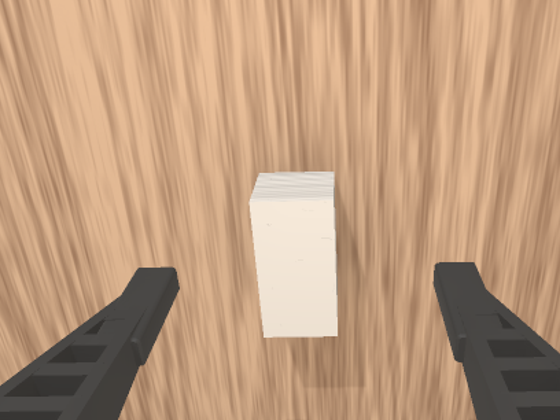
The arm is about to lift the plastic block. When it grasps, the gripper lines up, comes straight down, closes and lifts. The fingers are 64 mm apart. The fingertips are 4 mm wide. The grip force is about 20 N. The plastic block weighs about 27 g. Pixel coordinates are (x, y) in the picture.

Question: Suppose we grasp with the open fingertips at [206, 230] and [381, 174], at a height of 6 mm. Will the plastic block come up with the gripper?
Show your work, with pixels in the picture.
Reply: Way in: clear.
The fingers overlap it by 17 mm from their tips.
Width at the pads: 27 mm
Once gripped, the pads press on it about 15° from head-on.
Weight: about 27 g
Center of mass: [298, 254], 18 mm horizontally from the middle of where it's gripped
The pads can hold that.
Answer: Yes.
